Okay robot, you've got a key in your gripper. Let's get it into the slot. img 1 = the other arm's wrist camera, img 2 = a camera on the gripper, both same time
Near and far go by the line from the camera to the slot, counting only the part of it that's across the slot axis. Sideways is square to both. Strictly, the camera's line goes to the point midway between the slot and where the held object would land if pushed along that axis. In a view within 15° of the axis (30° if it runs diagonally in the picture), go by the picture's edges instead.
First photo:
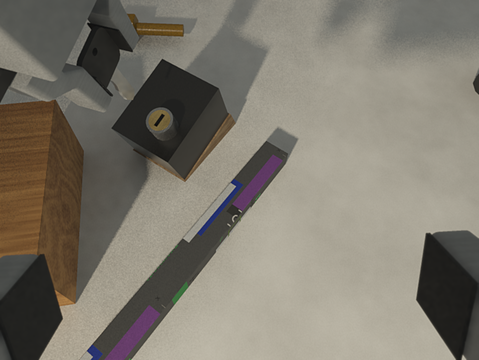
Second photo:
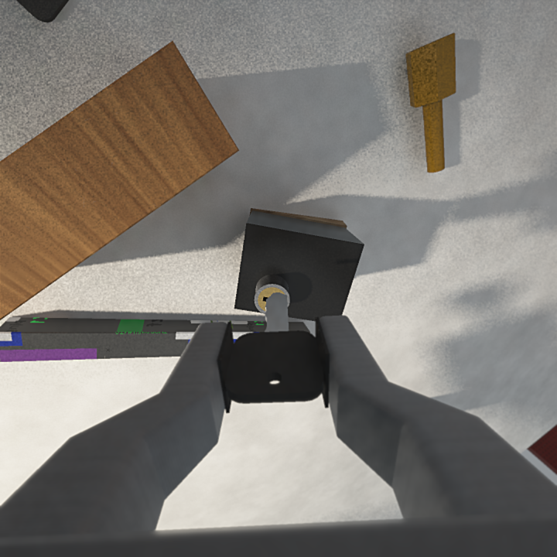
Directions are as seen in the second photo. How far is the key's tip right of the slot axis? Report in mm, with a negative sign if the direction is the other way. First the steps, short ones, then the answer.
Tip at (276, 294), slot at (272, 300)
Gap along the axis ≈ 19.6 mm
Pushed straight in, it lands at (276, 277)
Its miss has a component of 4.1 px right
Scale that way ≈ 1.95 px/mm
Offset = 4.1 / 1.95 = 2.1 mm
Answer: 2.1
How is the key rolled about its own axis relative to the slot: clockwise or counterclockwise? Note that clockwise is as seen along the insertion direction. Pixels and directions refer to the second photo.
counterclockwise
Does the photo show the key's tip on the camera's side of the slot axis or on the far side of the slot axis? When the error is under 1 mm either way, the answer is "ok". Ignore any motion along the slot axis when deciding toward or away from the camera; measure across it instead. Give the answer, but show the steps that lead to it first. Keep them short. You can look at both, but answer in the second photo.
The second photo: tip at (276, 294), slot at (272, 300)
The first photo: tip at (132, 97), slot at (159, 120)
Let g be the gap along the axis, d the offset away from the second photo's camera, and s the offset to the right in the second photo
s ≈ 2.1 mm
In the second photo it looks -2.5 mm out along the axis: 0.46 g + 0.89 d - 0.01 s = -2.5
In the first photo it looks 20.6 mm out along the axis: 0.52 g - 0.74 d + 0.43 s = 20.6
Solving: g = 19.5 mm, d = -12.9 mm
Answer: camera's side
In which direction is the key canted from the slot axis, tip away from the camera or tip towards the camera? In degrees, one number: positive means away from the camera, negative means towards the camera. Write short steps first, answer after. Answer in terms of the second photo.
If it were straight, the key would be seen about 26° from end-on
It's seen about 27° from end-on
Its tail end leans 27 - 26 = 1° away from the camera, so its tip points towards the camera
Answer: -1
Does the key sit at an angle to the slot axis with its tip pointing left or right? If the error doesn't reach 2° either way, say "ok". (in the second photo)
ok
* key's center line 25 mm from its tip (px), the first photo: (114, 77)
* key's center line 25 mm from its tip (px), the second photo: (275, 327)
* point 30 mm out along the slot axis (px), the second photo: (271, 333)
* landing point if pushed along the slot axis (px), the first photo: (143, 111)
